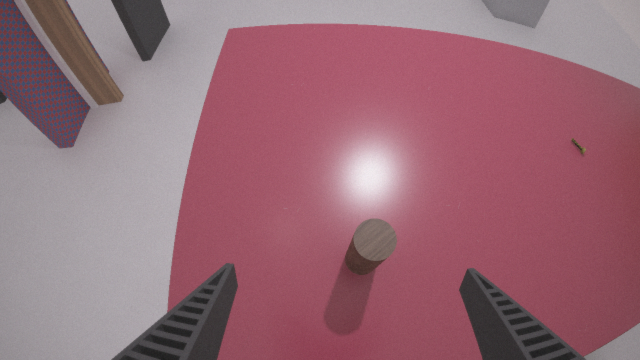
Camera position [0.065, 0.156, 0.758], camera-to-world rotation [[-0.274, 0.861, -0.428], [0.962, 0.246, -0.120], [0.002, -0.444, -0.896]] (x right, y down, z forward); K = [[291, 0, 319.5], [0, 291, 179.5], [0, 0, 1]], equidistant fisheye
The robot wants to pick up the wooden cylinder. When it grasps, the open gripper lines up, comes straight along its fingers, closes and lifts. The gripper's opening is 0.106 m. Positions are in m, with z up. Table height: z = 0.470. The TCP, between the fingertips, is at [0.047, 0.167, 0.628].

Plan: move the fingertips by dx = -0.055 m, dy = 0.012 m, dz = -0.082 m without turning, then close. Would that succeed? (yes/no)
yes

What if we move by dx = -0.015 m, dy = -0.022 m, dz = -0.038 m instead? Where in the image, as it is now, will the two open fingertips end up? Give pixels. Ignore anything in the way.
[229, 249] and [406, 256]

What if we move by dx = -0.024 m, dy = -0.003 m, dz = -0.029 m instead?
[259, 240] and [441, 244]
